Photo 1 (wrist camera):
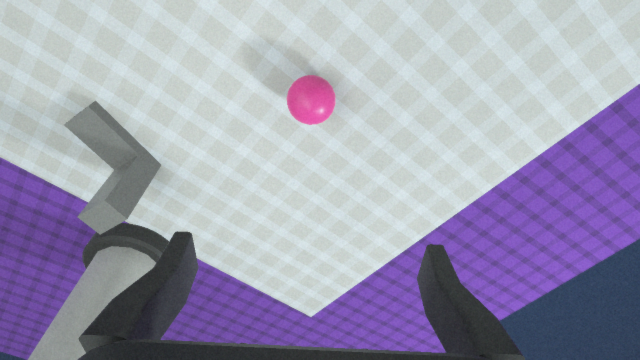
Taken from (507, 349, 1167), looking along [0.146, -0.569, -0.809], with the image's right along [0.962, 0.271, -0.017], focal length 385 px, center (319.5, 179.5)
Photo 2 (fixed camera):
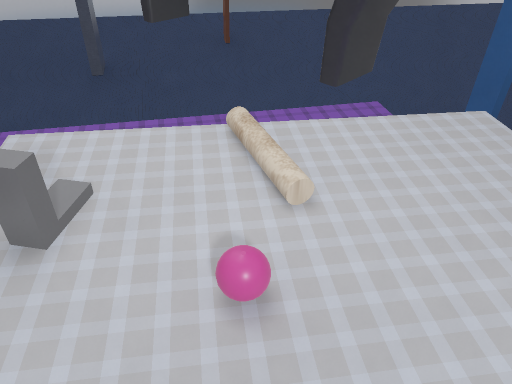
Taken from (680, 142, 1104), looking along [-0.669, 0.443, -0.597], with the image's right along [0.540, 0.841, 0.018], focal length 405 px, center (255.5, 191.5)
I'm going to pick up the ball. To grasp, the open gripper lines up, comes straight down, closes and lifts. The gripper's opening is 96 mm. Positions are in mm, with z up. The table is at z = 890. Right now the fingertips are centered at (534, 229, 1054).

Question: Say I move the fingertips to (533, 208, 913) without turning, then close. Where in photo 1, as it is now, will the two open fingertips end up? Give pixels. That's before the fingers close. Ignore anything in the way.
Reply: (244, 131) and (371, 138)

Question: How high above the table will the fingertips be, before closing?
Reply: 23 mm

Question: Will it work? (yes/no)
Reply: no

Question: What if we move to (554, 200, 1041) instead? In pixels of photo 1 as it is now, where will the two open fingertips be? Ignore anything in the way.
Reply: (238, 279) and (428, 288)

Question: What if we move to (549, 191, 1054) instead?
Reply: (220, 310) and (417, 319)

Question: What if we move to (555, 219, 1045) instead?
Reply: (245, 260) and (450, 270)

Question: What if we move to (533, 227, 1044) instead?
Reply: (198, 238) and (412, 249)

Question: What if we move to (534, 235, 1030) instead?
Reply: (210, 205) and (416, 216)

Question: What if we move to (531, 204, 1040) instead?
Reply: (193, 263) and (389, 273)

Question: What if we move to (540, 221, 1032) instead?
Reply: (219, 231) and (417, 241)

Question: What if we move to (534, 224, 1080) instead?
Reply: (174, 312) and (428, 324)
